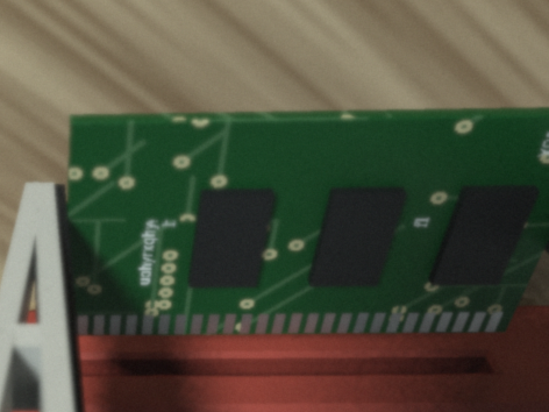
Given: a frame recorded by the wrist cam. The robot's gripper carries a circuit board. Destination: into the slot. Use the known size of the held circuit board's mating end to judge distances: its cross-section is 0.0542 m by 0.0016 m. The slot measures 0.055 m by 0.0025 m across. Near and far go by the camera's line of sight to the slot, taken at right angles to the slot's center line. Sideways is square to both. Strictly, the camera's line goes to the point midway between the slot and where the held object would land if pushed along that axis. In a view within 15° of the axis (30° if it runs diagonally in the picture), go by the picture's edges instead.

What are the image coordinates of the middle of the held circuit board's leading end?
(281, 329)
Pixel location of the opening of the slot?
(275, 363)
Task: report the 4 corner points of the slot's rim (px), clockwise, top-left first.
(62, 356), (487, 353), (496, 370), (63, 373)
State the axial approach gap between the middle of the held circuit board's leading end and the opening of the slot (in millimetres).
6.8
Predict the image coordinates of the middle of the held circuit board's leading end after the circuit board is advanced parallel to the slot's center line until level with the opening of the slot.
(273, 363)
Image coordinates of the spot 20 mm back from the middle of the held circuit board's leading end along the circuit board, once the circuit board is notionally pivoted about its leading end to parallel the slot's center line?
(309, 213)
